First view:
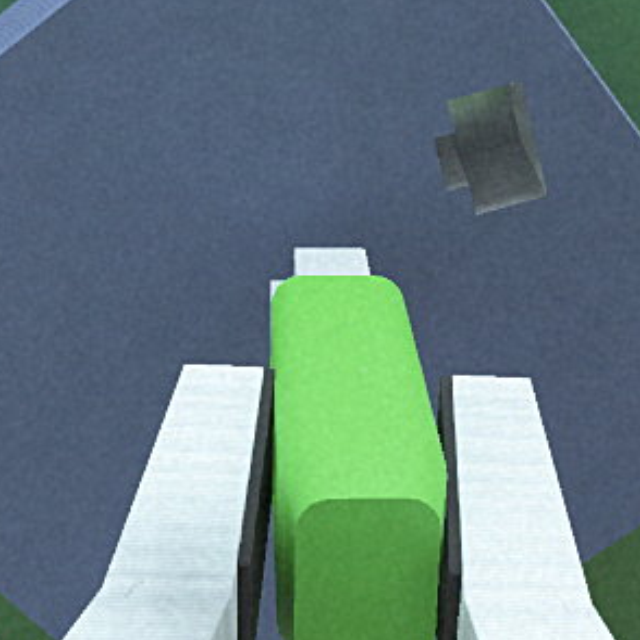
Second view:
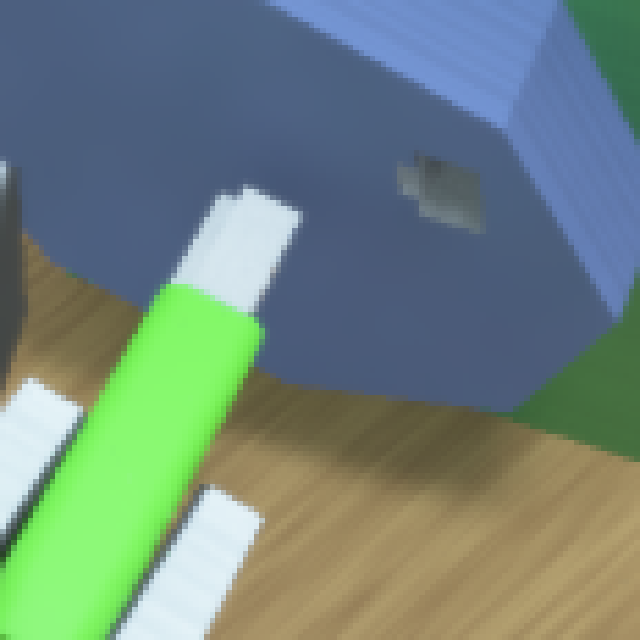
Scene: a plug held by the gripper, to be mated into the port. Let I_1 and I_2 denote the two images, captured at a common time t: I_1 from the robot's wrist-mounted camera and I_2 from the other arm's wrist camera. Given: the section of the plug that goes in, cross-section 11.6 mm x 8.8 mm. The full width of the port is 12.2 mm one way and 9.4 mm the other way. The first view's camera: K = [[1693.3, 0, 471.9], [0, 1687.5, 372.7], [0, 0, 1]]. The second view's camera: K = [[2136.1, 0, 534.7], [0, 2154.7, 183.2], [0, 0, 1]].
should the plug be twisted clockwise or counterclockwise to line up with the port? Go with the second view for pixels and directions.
counterclockwise
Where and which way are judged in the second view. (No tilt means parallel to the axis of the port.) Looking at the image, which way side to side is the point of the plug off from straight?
Right
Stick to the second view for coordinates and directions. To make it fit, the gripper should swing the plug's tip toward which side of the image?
Left
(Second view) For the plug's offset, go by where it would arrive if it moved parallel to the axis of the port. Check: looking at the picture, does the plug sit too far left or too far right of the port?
Too far left
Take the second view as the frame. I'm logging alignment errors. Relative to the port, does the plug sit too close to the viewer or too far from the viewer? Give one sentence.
It sits too far from the viewer.
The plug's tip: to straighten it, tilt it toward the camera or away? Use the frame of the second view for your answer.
Toward, by 6°.
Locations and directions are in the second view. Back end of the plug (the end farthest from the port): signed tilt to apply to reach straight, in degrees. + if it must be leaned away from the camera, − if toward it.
6°
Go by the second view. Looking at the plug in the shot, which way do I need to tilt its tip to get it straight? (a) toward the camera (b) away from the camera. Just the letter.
a
